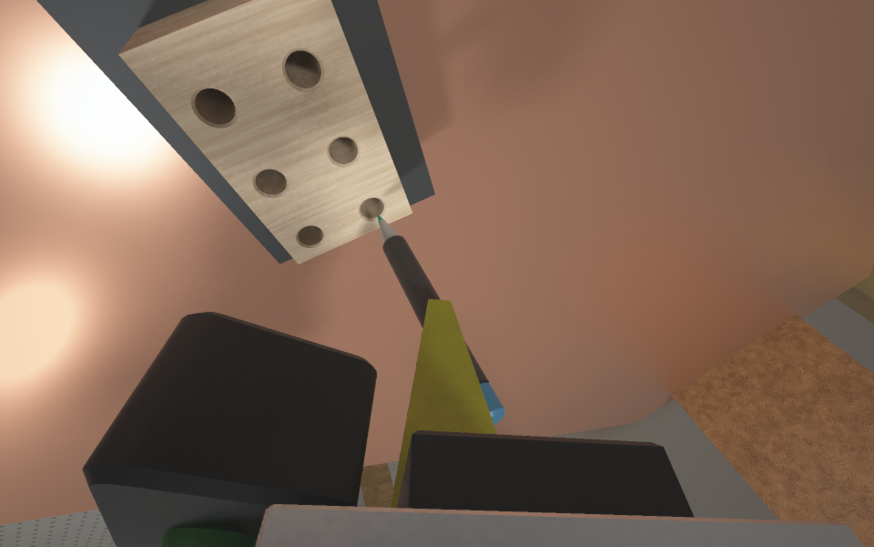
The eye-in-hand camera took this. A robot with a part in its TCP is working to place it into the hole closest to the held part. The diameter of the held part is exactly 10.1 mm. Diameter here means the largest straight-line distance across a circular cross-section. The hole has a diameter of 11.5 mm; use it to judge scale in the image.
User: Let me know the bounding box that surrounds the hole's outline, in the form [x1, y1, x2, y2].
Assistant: [360, 198, 384, 219]

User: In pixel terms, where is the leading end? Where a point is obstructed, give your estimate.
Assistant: (378, 215)

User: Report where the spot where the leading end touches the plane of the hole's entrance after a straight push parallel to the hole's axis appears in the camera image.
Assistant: (373, 203)

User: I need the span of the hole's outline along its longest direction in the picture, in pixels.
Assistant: 24 px

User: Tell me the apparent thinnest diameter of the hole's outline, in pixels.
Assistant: 20 px

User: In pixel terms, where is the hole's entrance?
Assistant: (372, 209)

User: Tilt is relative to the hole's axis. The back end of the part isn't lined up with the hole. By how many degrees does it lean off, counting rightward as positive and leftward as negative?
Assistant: +3.5°

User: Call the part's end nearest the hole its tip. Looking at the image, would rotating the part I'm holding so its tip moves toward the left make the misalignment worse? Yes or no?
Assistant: Yes

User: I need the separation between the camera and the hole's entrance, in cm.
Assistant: 17.1 cm

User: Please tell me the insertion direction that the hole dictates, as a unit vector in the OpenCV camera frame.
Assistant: [-0.35, -0.69, 0.64]

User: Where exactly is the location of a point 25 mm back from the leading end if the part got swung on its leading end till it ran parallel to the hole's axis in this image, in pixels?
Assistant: (393, 251)

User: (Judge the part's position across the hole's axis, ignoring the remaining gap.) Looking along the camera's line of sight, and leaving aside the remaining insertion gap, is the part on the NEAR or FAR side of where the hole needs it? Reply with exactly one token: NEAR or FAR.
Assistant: NEAR

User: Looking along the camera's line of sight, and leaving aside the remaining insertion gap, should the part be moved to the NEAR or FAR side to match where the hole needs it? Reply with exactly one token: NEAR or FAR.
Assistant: FAR

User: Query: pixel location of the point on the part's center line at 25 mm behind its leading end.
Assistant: (397, 250)
